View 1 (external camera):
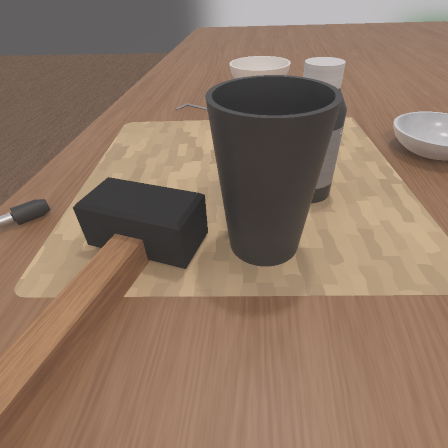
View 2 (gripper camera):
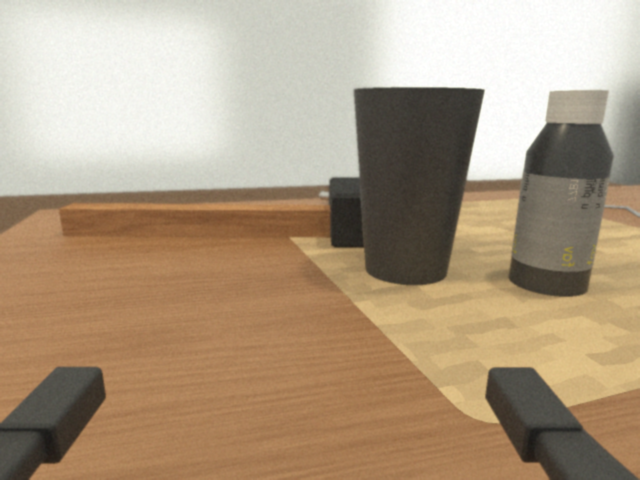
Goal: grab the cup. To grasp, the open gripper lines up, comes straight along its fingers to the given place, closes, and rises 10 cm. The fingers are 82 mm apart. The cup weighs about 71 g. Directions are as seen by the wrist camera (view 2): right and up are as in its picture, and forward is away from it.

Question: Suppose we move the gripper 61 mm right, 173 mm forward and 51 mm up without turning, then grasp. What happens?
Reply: It's held firmly, and lifts cleanly.

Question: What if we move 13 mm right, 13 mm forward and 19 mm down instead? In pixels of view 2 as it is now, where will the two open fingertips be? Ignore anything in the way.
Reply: (184, 445) and (518, 444)

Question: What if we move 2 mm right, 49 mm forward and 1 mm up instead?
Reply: (184, 330) and (435, 331)
